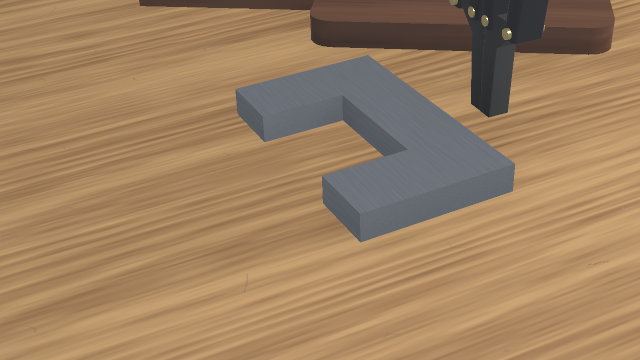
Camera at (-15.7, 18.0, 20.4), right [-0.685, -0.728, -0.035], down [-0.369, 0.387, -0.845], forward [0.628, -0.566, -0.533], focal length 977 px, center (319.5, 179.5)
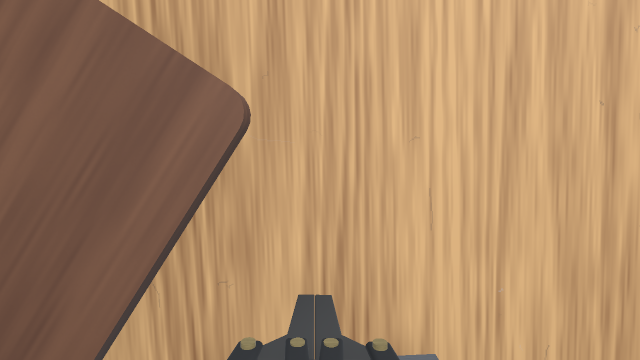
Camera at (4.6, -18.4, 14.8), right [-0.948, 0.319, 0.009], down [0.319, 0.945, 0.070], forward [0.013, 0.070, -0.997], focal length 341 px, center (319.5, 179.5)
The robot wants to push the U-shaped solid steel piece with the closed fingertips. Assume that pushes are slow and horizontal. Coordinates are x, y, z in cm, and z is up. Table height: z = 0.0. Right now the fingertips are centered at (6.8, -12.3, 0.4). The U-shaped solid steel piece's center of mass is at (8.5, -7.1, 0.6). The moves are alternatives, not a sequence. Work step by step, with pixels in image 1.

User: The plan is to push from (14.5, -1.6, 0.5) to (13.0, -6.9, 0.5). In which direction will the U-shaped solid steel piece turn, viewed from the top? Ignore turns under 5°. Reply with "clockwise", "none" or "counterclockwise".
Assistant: Center of mass: (376, 133)
Path: (180, 134) to (300, 101)
Looking along the push, its line passes 4.2 cm left of the center of mass.
Pushing on the left turns it clockwise.
Answer: clockwise

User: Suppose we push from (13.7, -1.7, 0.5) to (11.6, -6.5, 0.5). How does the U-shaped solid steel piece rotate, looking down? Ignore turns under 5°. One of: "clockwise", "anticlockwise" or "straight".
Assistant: Center of mass: (376, 133)
Path: (193, 140) to (313, 115)
Looking along the push, its line passes 2.7 cm left of the center of mass.
Pushing on the left turns it clockwise.
Answer: clockwise

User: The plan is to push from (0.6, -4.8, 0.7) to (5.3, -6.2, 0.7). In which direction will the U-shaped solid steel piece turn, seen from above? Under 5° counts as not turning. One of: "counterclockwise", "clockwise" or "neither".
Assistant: Center of mass: (376, 133)
Path: (495, 233) to (419, 168)
The line of the push goes through the center of mass.
That leaves almost no lever to turn it.
Answer: neither

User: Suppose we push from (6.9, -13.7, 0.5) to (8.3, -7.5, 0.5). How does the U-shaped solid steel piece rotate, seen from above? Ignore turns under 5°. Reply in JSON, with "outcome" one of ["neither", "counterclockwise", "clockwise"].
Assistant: Center of mass: (376, 133)
Path: (508, 94) to (386, 134)
Looking along the push, its line passes 0.1 cm left of the center of mass.
That leaves almost no lever to turn it.
Answer: {"outcome": "neither"}
